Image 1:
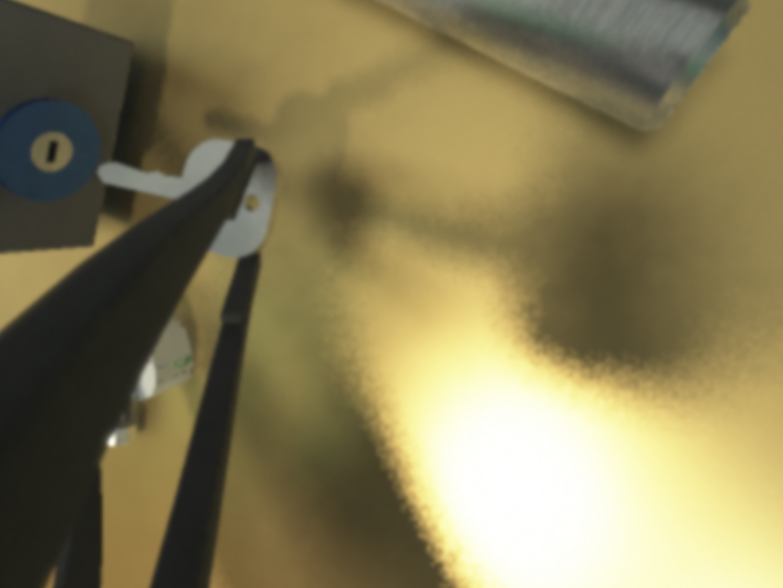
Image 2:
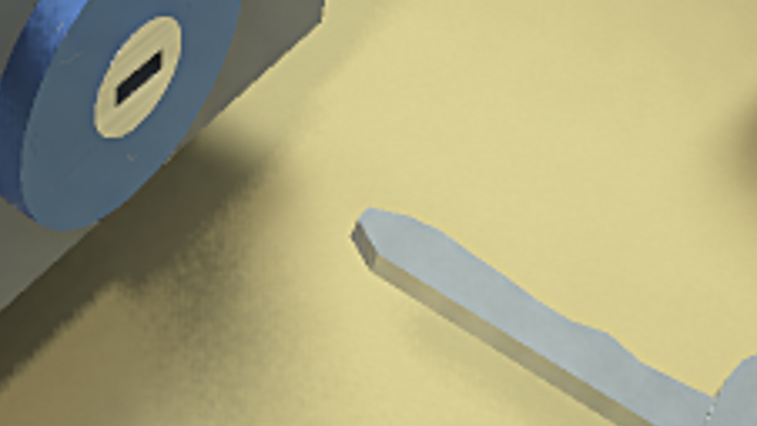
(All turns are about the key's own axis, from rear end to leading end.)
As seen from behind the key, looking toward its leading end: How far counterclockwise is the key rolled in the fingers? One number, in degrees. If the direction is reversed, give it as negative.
-27
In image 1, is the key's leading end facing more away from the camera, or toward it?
away
